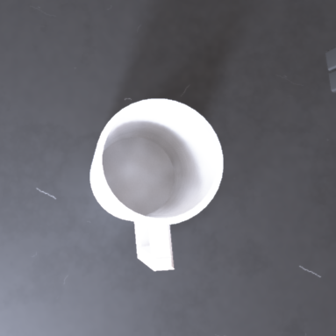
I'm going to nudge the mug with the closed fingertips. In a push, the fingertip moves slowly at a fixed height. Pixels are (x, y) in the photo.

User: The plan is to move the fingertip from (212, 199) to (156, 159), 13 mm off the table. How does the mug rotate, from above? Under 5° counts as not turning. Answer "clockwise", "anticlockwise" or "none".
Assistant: anticlockwise
